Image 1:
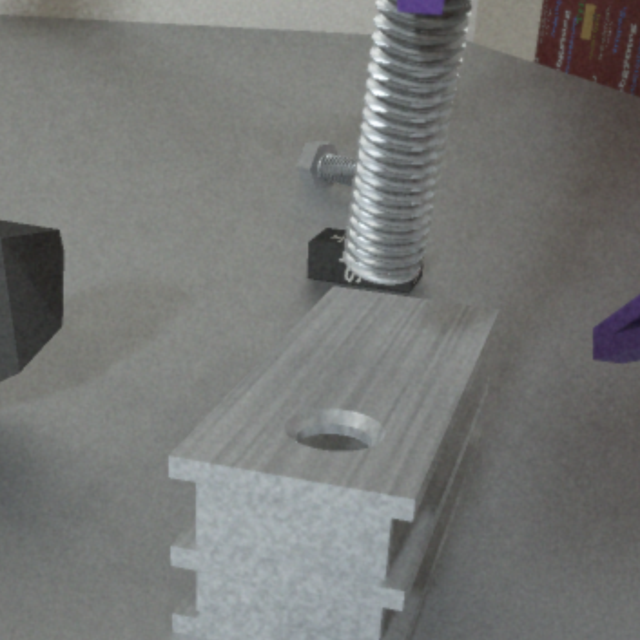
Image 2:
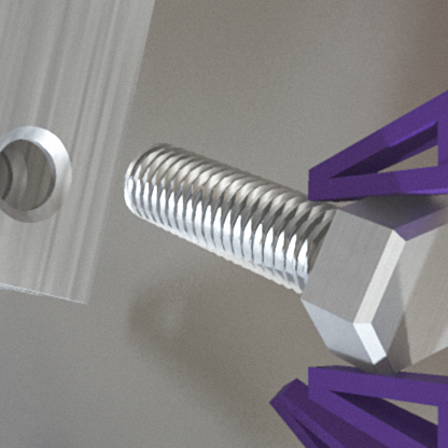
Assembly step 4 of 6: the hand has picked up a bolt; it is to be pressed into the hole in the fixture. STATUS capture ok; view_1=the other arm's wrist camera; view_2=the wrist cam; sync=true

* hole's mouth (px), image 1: (334, 429)
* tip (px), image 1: (382, 263)
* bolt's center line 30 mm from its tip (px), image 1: (416, 53)
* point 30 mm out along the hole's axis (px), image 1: (346, 241)
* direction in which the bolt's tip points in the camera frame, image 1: [-0.12, 0.68, 0.72]
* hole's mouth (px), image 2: (30, 174)
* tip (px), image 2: (153, 179)
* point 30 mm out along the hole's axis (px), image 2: (134, 172)
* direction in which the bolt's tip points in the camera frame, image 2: [-0.56, -0.33, 0.76]
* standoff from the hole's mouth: 27.3 mm
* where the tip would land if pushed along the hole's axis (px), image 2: (57, 181)
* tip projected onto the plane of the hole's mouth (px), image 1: (368, 433)
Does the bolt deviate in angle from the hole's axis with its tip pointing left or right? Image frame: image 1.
left
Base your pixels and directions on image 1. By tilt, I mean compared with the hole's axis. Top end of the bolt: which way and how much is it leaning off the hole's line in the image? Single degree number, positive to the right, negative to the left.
4°
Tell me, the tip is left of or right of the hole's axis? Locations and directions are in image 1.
right
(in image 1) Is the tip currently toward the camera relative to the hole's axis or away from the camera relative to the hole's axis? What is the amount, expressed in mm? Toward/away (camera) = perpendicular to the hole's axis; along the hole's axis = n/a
toward, 0.8 mm
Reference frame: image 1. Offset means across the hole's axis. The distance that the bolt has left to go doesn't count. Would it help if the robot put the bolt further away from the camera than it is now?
Yes
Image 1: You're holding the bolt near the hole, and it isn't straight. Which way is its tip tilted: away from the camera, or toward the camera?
away
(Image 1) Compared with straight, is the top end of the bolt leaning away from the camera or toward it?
Toward
